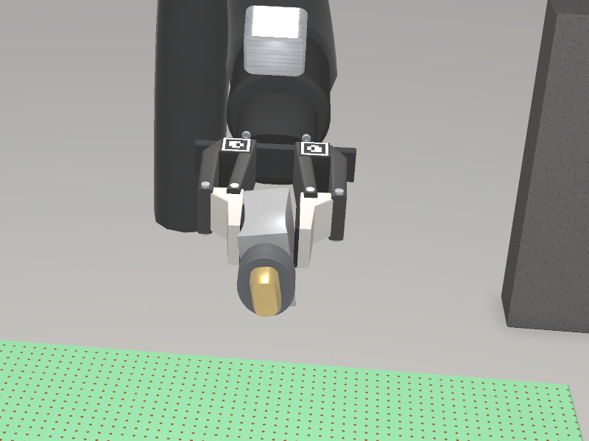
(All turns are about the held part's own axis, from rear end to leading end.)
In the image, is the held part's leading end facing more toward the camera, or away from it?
toward
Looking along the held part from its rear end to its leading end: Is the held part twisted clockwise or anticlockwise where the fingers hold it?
clockwise
